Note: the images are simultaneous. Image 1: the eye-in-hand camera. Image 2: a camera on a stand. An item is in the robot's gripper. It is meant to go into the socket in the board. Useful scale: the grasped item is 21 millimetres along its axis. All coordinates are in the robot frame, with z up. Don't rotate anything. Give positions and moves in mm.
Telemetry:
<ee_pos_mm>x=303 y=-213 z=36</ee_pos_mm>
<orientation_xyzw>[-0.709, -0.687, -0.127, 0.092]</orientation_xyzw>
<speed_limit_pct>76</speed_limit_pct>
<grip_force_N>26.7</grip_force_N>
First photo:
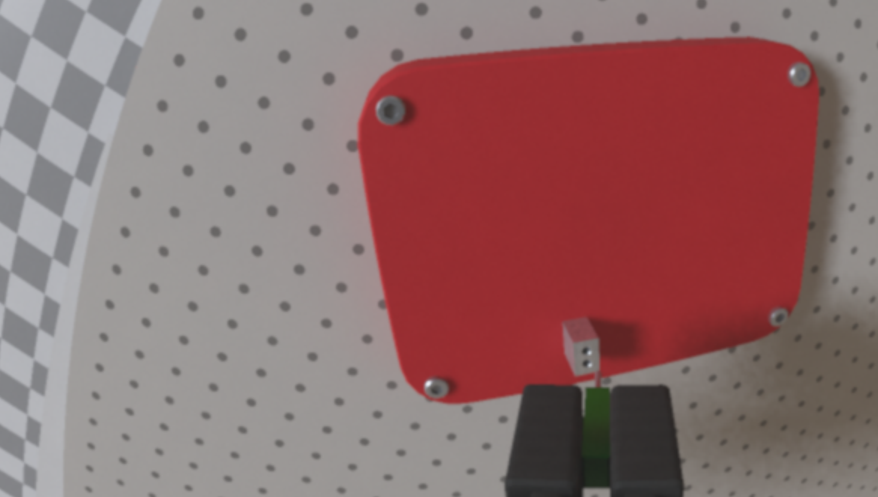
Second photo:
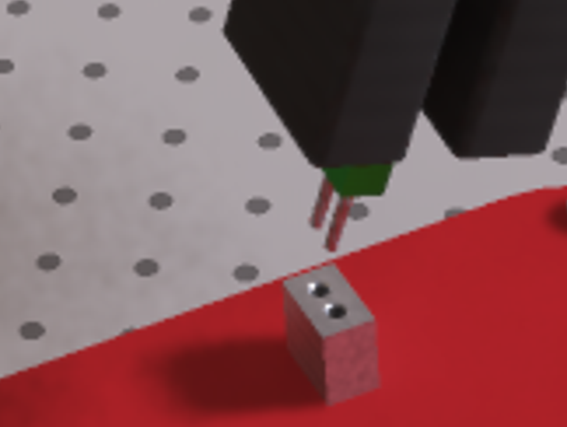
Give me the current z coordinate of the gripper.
36 mm

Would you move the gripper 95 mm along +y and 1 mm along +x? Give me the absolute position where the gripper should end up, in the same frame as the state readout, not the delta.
x=304 y=-118 z=36
